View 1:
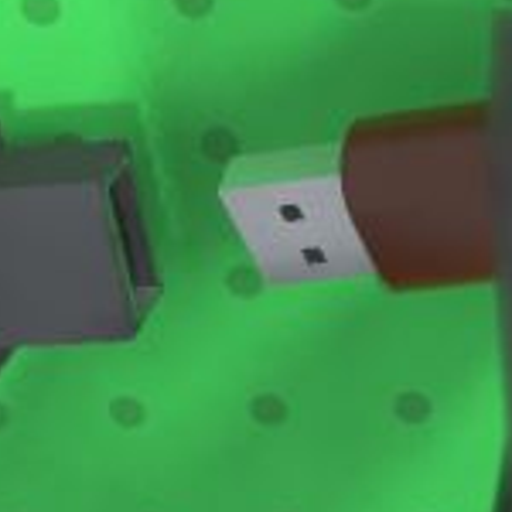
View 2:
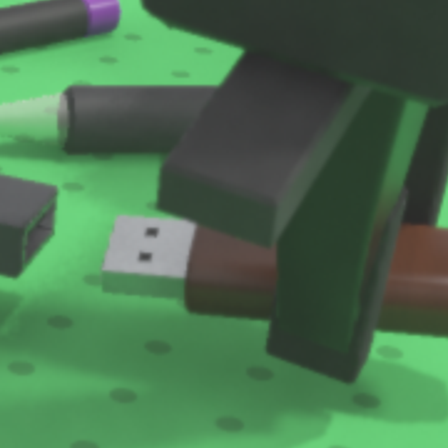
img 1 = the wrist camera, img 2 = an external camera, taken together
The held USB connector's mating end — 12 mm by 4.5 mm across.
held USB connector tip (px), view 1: (249,222)
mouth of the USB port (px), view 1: (133,238)
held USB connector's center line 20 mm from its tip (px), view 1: (463,195)
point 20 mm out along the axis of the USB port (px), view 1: (352,224)
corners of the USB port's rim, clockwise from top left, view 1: (127,162), (157,284), (138,315), (107,189)
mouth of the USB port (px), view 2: (39,232)
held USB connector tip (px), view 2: (109,253)
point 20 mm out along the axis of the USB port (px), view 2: (174,261)
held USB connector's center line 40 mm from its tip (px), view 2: (399,278)
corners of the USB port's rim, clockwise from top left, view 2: (55,199), (52,230), (23,265), (26,233)
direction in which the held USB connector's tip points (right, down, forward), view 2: [-0.95, -0.10, 0.28]
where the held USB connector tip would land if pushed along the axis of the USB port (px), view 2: (39,237)
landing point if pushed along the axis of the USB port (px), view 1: (136,230)
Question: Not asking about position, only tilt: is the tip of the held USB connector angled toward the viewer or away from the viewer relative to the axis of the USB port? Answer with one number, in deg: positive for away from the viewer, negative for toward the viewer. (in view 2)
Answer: -3
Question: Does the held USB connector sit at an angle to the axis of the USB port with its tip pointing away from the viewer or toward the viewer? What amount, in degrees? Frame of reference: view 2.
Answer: toward, 3°
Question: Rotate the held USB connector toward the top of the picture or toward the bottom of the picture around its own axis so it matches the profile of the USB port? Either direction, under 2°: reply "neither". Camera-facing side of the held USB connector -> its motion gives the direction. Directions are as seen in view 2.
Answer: up
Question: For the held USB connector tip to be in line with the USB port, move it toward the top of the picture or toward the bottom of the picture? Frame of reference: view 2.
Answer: up
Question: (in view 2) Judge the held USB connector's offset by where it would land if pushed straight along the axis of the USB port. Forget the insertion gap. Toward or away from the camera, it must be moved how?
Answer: Toward the camera
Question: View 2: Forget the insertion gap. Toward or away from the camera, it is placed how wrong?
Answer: Too far away from the camera
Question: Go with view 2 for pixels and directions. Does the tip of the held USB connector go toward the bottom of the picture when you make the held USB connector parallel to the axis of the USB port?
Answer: no
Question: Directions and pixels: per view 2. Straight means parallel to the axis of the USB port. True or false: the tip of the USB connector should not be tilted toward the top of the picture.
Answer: False
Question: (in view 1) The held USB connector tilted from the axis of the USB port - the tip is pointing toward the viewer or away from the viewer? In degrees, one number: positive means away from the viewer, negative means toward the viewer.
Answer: +7
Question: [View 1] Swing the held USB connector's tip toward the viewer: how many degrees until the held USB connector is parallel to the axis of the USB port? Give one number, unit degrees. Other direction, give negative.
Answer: +7
